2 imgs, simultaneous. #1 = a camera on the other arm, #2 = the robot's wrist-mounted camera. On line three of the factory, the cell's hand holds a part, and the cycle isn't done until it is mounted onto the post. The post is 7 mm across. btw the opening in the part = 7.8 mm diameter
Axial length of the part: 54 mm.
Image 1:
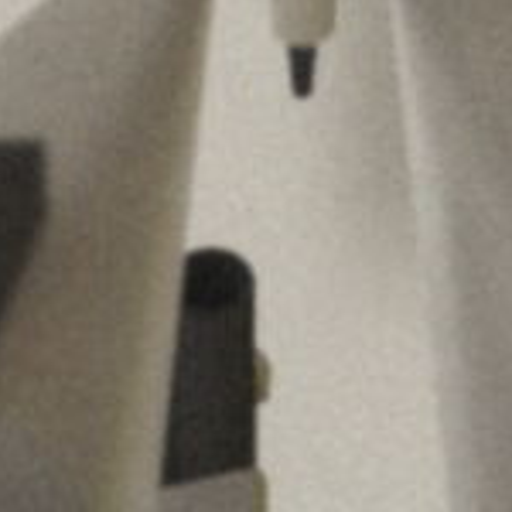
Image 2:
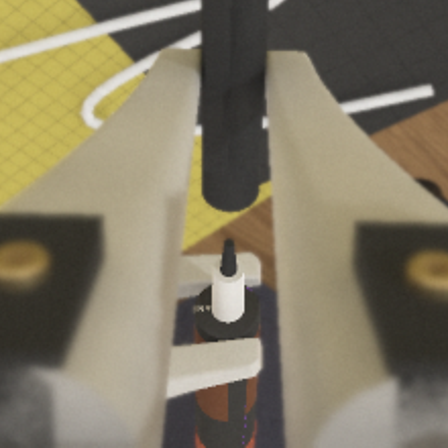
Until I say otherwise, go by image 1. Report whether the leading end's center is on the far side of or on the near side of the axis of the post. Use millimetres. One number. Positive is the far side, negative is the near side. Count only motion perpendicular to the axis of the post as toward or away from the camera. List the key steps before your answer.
Image 1: leading end at (209, 280), post at (302, 91)
Image 2: leading end at (230, 190), post at (229, 242)
Let g be the gap along the axis, d the offset away from image 1's camera, and s the offset to the right in image 1
s ≈ -9.9 mm
In image 1 it looks 19.5 mm out along the axis: 0.74 g - 0.67 d - 0.03 s = 19.5
In image 2 it looks 0.0 mm across the axis (right is positive): 1.0 d + 0.05 s = 0.0
Solving: g = 26.4 mm, d = 0.5 mm
Answer: 0.5
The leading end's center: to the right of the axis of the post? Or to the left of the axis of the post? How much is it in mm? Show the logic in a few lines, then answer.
Leading end at (209, 280), post at (302, 91)
Gap along the axis ≈ 26.3 mm
Pushed straight on, it lands at (201, 91)
Its miss has a component of 100.6 px left
Scale that way ≈ 10.18 px/mm
Offset = 100.6 / 10.18 = 9.9 mm
Answer: left, 9.9 mm
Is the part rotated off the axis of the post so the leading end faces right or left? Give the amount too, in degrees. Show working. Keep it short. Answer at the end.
Leading end at (209, 280)
30 mm back along its center line: (215, 464)
If it were straight, that would be at (216, 464)
The difference has a component of 1.1 px left
At about 8.67 px/mm, that's 1.1 / 8.67 = 0.1 mm
Its back end leans asin(0.1 / 30) = 0° that way
Answer: 0°
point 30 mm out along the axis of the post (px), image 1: (302, 305)
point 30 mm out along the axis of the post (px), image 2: (231, 133)
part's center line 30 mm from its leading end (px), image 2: (233, 56)
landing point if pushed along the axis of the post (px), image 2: (228, 286)
